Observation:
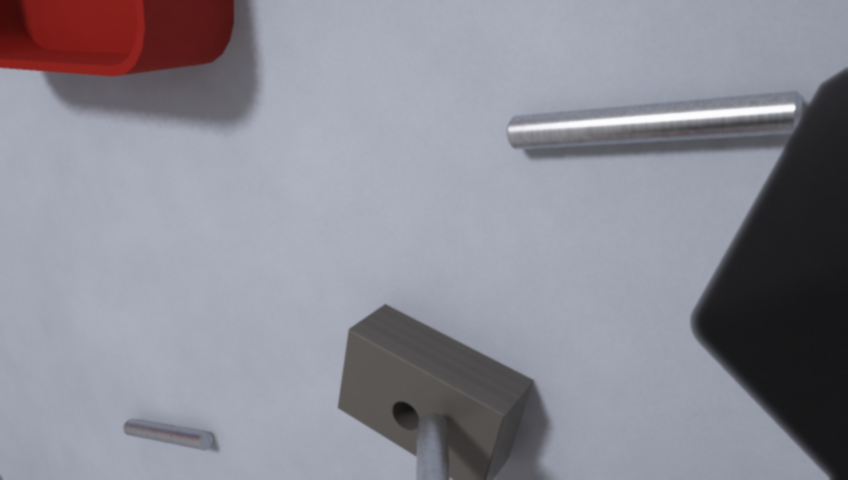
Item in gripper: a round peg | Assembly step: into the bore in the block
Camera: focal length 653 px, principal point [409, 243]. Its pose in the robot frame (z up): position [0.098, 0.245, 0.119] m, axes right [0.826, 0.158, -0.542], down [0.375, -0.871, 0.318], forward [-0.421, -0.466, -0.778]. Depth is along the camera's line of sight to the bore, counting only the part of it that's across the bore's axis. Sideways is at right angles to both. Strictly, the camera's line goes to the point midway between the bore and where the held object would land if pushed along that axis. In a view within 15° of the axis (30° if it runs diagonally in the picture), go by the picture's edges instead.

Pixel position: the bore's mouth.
[405, 415]
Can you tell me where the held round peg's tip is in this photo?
[432, 422]
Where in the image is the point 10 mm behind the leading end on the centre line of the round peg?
[432, 450]
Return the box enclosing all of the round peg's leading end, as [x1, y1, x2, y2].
[421, 413, 443, 432]
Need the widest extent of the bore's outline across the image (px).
33
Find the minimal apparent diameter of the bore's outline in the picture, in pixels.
22
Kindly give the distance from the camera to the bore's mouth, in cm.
16.2 cm
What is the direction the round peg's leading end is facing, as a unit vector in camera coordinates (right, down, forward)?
[0.03, -0.33, 0.94]
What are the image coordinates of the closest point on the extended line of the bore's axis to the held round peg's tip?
[398, 423]
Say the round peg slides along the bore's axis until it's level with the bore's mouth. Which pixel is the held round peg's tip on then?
[439, 415]
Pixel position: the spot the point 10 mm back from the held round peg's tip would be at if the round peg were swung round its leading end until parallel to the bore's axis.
[408, 447]
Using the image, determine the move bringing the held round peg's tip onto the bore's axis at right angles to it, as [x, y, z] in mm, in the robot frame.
[-8.5, -5.7, 0.0]
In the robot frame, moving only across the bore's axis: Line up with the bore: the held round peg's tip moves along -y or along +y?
-y
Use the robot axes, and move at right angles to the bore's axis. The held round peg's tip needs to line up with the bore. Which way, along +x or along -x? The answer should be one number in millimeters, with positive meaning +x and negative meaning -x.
-8.5
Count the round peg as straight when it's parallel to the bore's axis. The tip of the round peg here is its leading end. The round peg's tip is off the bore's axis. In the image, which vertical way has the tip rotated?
Up
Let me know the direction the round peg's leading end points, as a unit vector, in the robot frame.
[-0.49, -0.15, -0.86]
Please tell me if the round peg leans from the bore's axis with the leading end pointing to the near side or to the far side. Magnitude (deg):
21.4° to the far side
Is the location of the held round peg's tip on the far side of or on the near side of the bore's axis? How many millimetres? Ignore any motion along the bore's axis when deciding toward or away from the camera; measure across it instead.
8.6 mm to the near side
